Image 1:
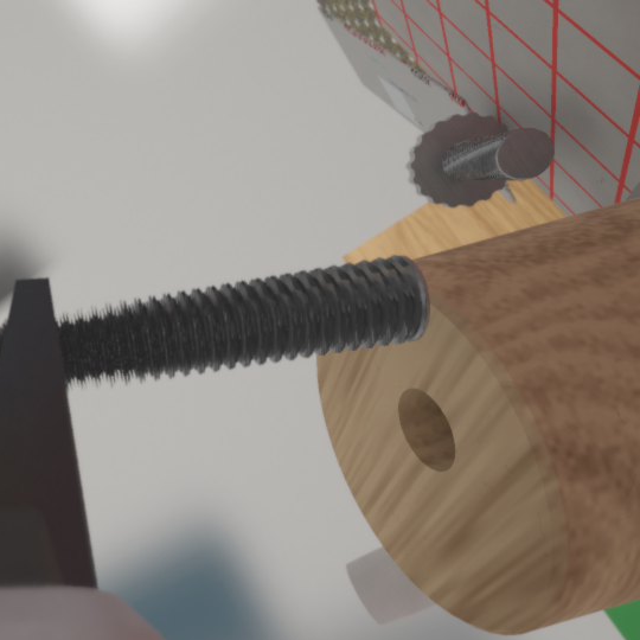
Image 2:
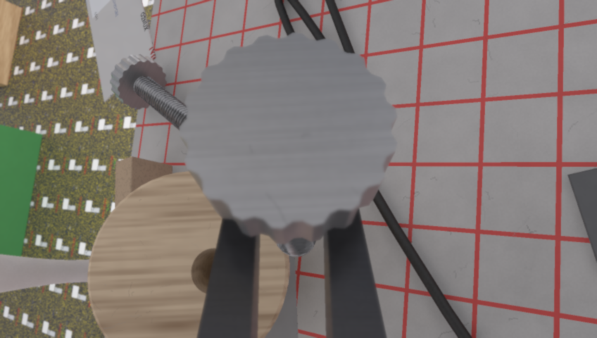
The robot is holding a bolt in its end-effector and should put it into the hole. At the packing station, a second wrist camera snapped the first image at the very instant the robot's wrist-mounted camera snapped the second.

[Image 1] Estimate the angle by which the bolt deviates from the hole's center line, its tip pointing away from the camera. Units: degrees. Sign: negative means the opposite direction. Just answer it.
-5
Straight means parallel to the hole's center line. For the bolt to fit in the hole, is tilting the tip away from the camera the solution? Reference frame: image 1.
Yes
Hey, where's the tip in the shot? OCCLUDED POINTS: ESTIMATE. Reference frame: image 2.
[295, 236]
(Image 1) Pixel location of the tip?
[408, 297]
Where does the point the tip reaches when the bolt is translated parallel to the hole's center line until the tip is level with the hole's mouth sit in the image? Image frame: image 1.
[447, 287]
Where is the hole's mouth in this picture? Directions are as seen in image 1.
[425, 429]
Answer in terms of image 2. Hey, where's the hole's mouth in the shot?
[213, 271]
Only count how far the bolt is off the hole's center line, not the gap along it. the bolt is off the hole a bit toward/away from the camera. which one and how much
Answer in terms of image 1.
toward, 23.7 mm
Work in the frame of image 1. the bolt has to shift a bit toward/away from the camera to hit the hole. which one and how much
away, 23.7 mm
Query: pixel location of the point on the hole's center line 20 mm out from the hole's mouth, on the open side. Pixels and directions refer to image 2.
[203, 271]
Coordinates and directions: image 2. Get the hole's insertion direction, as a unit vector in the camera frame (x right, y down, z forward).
[0.00, 0.22, 0.98]
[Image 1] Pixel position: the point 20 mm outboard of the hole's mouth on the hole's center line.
[332, 456]
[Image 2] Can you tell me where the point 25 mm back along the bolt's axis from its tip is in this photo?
[294, 219]
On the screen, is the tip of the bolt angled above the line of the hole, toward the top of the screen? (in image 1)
No
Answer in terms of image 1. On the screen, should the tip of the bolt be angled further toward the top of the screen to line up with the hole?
Yes
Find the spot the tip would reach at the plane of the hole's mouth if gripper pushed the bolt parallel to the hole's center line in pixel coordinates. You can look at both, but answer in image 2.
[295, 237]
